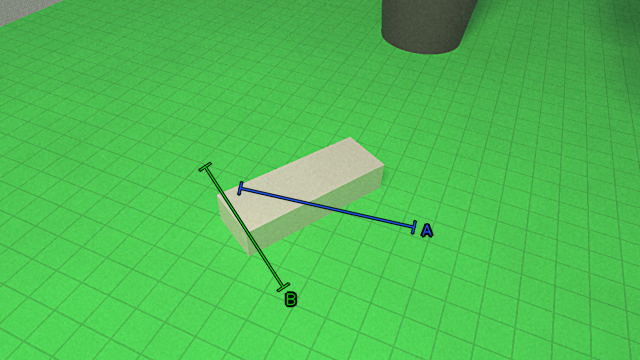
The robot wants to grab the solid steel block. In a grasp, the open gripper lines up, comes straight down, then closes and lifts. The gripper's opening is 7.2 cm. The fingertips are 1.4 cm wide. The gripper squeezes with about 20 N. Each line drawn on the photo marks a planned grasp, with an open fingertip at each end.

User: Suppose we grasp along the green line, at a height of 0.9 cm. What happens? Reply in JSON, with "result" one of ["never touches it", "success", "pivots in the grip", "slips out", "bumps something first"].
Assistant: {"result": "success"}

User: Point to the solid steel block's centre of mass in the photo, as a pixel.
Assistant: [304, 191]
